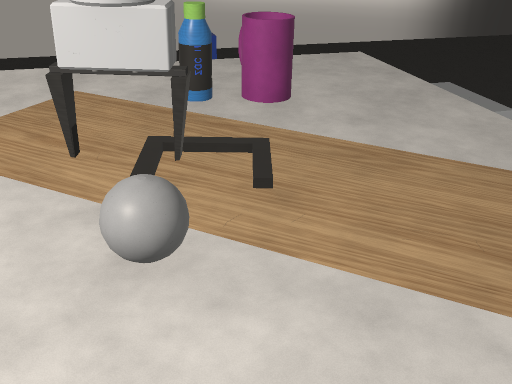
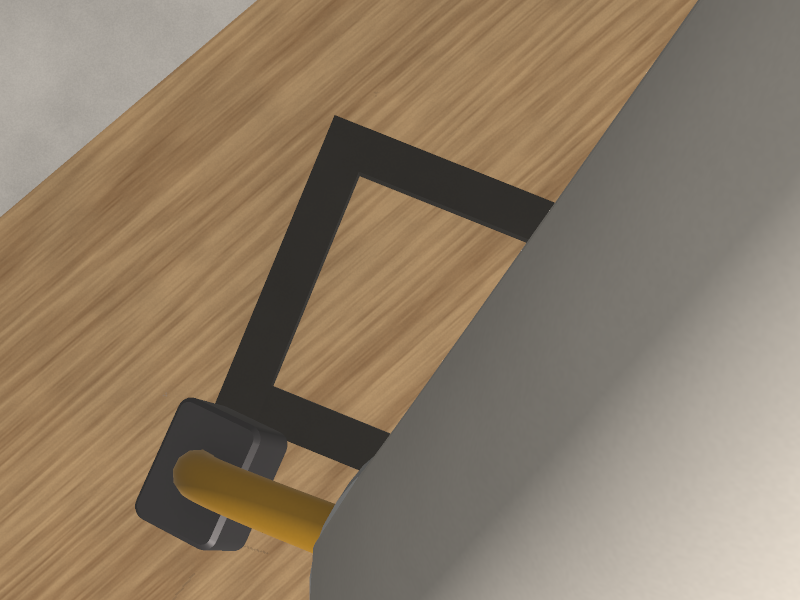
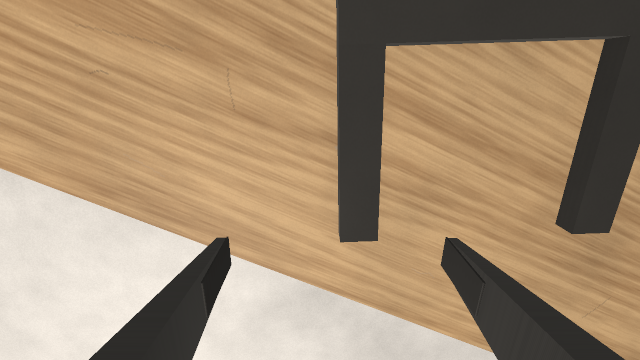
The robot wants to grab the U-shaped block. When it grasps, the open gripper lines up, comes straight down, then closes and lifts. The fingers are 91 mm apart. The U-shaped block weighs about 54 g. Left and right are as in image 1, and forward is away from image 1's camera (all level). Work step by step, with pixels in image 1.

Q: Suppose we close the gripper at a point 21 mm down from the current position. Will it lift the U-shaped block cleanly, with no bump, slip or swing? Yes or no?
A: Open fingertips: [80, 175] and [176, 179]
Their height above the table: 6 mm
Way in: clear.
The fingers overlap it by 4 mm from their tips.
Width at the pads: 18 mm
Once gripped, the pads press on it head-on.
Weight: about 54 g
Center of mass: [206, 155], 84 mm horizontally from the middle of where it's gripped
The pads can hold that.
Answer: Yes
